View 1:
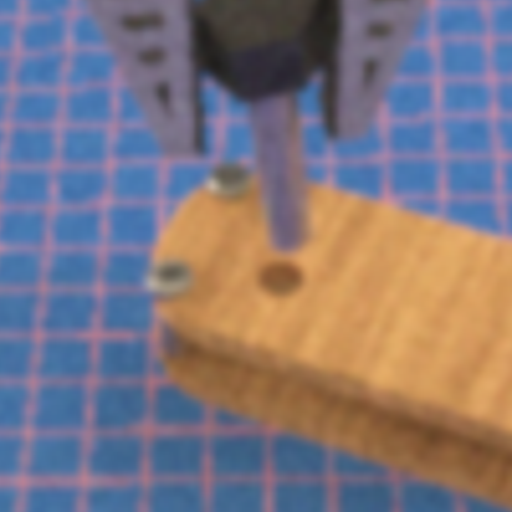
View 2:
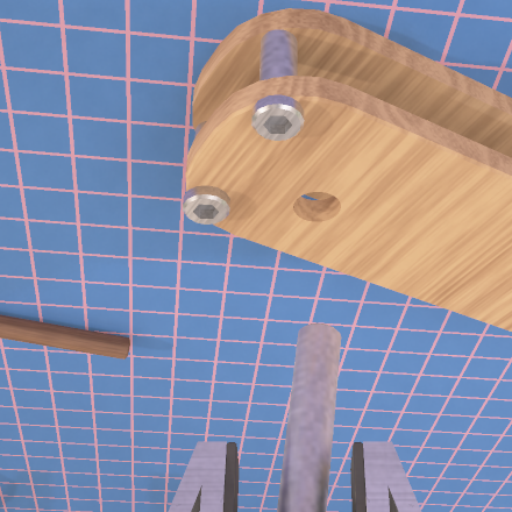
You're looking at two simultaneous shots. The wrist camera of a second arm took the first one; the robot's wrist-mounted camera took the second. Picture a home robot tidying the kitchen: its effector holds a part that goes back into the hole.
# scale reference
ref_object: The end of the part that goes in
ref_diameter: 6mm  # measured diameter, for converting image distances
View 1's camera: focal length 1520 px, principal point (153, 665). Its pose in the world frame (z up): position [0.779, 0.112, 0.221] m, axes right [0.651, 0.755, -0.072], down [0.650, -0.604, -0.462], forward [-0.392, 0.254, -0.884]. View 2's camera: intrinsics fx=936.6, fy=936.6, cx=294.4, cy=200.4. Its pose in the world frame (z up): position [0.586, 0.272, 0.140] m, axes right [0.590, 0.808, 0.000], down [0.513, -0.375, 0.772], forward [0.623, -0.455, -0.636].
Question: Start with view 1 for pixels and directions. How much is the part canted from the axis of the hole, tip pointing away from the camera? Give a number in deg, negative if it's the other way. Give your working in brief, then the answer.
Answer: If it were straight, the part would be seen about 43° from end-on
It's seen about 43° from end-on
Its rear end leans 43 - 43 = 0°
Answer: 0
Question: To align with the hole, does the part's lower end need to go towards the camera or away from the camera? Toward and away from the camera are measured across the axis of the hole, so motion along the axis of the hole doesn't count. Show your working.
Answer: View 1: tip at (291, 237), hole at (281, 279)
View 2: tip at (319, 333), hole at (317, 207)
Let g be the gap along the axis, d the offset away from view 1's camera, and s the offset to the right in view 1
s ≈ 1.2 mm
In view 1 it looks 5.2 mm out along the axis: 0.67 g + 0.75 d = 5.2
In view 2 it looks 17.4 mm out along the axis: 0.78 g - 0.62 d + 0.1 s = 17.4
Solving: g = 16.2 mm, d = -7.5 mm
Answer: away
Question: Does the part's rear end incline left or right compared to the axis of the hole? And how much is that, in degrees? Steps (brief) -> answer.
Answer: Tip at (291, 237)
30 mm back along its center line: (265, 51)
If it were straight, that would be at (293, 47)
The difference has a component of 27.9 px left
At about 8.97 px/mm, that's 27.9 / 8.97 = 3.1 mm
Its rear end leans asin(3.1 / 30) = 6° that way, so its tip points right
Answer: left, 6 degrees
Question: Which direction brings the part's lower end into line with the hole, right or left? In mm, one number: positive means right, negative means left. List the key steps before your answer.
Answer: Tip at (291, 237), hole at (281, 279)
Gap along the axis ≈ 16.2 mm
Pushed straight in, it lands at (290, 320)
Its miss has a component of 8.9 px right
Scale that way ≈ 7.18 px/mm
Offset = 8.9 / 7.18 = 1.2 mm
Answer: -1.2
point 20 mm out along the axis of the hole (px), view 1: (282, 173)
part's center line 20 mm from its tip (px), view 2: (305, 471)
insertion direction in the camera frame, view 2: [0.00, -0.77, 0.64]
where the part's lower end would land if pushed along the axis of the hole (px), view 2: (318, 239)
